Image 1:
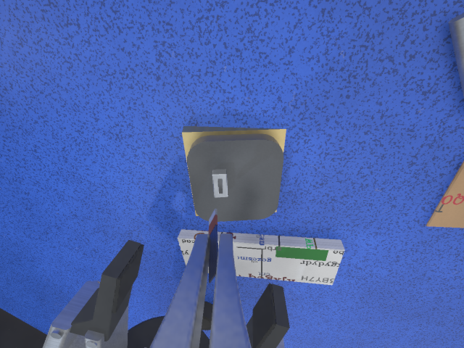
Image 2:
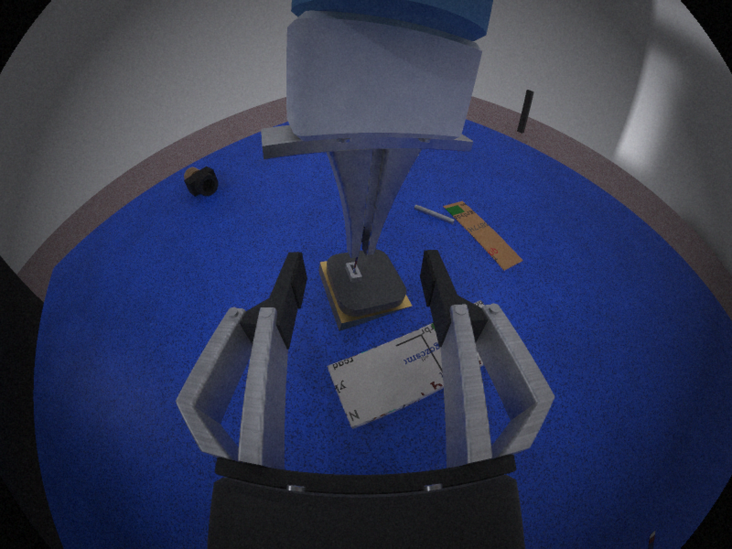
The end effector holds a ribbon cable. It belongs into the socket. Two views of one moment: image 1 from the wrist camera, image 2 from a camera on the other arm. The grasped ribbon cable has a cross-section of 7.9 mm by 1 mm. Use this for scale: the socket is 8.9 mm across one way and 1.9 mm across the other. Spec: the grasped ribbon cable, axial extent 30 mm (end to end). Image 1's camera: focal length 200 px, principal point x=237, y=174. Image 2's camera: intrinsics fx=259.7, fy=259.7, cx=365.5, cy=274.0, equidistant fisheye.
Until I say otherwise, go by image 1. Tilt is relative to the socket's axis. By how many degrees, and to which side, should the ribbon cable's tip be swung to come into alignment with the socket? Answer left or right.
3 degrees, right

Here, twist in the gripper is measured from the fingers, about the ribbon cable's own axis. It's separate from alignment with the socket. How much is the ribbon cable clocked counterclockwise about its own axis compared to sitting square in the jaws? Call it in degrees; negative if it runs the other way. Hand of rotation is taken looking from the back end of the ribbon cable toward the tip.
-26

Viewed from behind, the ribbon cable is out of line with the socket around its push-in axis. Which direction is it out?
Clockwise

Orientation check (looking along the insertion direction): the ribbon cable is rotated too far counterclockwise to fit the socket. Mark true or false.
False

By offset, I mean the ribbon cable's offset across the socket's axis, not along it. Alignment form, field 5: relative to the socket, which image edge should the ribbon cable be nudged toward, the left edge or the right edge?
Right edge

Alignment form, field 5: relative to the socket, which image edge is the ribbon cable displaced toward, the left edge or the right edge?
Left edge

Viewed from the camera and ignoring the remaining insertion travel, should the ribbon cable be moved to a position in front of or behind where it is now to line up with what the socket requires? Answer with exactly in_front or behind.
in_front

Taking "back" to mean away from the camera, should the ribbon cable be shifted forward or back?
forward
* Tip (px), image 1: x=212, y=214
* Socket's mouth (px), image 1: x=220, y=186
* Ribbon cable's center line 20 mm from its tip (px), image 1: x=213, y=250
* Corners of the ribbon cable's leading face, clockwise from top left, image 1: x=215, y=208, x=217, y=208, x=210, y=220, x=208, y=220
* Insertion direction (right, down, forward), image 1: [-0.06, -0.53, 0.85]
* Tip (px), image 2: x=354, y=268
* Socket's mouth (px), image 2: x=353, y=269
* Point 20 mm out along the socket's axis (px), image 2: x=357, y=247
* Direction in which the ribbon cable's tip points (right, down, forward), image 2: [-0.20, 0.67, 0.71]
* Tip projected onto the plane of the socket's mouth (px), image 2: x=352, y=279
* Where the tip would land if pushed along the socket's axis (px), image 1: x=213, y=200

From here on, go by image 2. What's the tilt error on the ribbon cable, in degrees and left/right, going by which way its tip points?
3° left

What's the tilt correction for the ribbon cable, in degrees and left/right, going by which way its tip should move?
3° right
